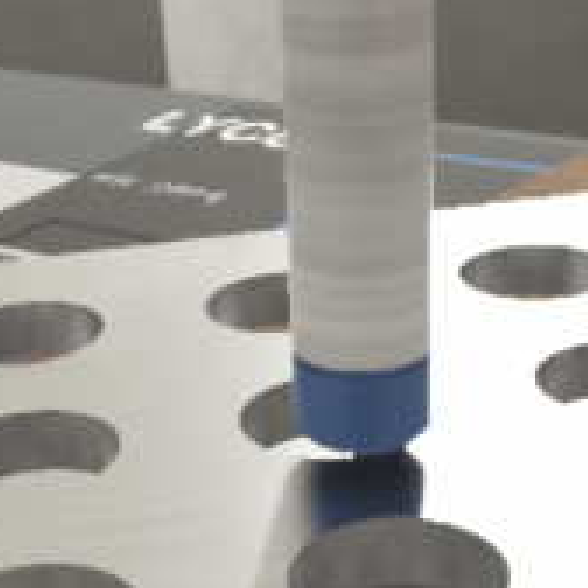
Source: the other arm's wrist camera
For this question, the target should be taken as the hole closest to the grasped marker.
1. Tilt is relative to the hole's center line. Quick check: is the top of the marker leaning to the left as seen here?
No.
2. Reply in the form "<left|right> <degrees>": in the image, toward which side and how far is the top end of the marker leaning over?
right 2
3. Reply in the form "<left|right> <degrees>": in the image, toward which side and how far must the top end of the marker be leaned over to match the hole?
left 2
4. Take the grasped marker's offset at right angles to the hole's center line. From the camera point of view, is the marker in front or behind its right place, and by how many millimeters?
In front, 7.5 mm
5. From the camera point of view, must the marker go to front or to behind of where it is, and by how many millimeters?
To behind, 7.5 mm
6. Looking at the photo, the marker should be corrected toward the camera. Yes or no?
No
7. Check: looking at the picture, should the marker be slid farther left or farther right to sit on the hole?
Farther left
